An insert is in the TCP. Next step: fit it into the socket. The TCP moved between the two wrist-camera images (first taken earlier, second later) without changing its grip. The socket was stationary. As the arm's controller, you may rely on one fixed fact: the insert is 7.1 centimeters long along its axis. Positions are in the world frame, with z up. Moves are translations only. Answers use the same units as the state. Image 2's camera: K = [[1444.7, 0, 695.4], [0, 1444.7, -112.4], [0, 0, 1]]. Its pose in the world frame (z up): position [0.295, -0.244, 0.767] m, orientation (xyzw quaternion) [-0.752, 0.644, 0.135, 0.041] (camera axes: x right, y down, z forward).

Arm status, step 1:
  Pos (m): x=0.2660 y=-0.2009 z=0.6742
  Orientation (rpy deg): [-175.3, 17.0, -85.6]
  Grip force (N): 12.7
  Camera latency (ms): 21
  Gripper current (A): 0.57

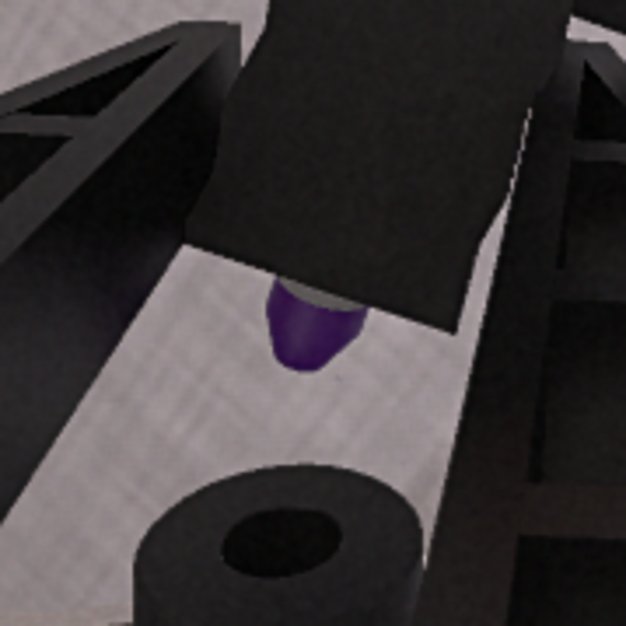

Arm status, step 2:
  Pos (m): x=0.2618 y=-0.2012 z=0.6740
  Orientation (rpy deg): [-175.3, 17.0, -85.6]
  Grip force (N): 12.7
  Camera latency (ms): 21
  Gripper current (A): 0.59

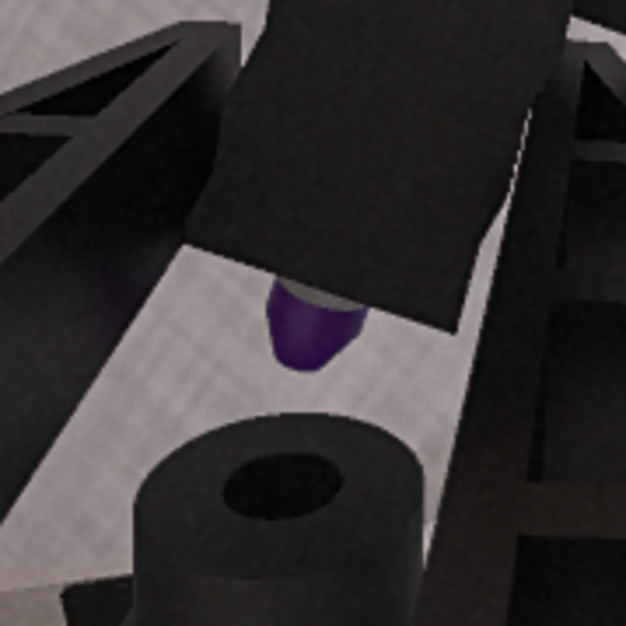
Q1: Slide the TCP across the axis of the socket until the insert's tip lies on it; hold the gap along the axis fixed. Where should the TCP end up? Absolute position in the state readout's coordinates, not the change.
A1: x=0.2617 y=-0.2022 z=0.6775
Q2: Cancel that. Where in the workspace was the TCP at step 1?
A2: x=0.2660 y=-0.2009 z=0.6742
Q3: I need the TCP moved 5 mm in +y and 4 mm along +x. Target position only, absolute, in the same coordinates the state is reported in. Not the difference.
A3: x=0.2658 y=-0.1962 z=0.6740
